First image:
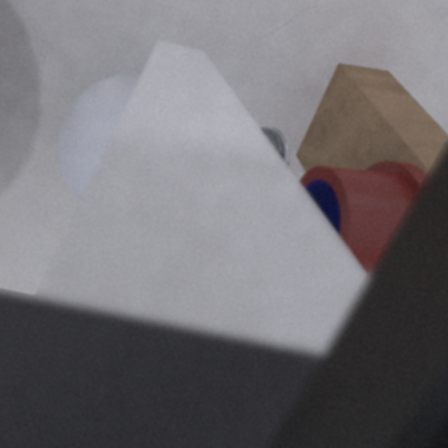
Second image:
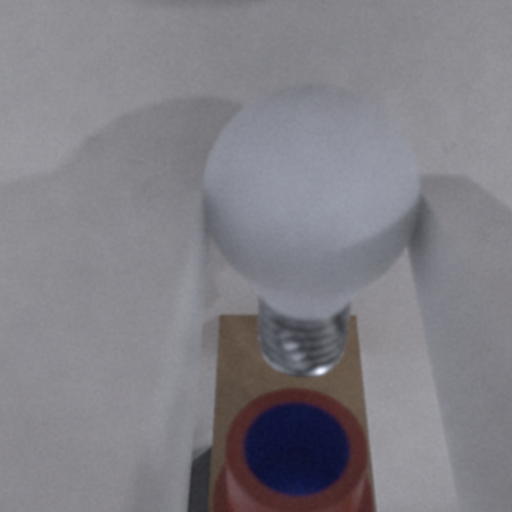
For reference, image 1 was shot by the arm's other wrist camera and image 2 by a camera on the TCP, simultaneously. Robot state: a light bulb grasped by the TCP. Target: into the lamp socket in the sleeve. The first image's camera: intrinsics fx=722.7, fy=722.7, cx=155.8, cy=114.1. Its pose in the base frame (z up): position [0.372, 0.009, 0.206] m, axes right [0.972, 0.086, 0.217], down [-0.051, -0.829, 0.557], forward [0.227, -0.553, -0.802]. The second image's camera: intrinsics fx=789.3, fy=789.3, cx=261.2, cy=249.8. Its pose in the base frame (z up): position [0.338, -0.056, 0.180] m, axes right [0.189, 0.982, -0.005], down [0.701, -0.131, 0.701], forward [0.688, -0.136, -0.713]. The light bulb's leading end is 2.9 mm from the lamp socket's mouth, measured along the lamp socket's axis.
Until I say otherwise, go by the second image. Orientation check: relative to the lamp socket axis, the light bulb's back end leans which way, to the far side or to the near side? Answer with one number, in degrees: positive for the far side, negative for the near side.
0
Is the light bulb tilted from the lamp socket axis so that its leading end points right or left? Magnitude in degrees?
0 degrees
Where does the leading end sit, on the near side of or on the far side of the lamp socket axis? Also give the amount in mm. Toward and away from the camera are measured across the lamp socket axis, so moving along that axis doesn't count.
far side, 14.1 mm
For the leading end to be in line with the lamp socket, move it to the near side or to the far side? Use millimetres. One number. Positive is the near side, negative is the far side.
14.1
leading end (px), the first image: x=273, y=161
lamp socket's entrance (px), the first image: x=317, y=220
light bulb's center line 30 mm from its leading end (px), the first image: x=110, y=145
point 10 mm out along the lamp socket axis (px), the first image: x=262, y=216
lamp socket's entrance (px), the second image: x=296, y=446
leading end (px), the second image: x=301, y=344
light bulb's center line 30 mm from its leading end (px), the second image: x=312, y=169
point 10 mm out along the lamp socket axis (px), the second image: x=299, y=400
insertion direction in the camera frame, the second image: [0.00, 0.71, 0.70]
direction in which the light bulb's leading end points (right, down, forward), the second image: [0.00, 0.72, 0.70]
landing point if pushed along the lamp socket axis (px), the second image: x=301, y=357
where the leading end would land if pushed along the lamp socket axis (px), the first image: x=288, y=163
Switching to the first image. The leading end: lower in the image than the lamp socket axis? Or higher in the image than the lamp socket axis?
higher
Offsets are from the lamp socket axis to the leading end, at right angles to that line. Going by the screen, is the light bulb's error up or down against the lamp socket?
The error is up on the screen.
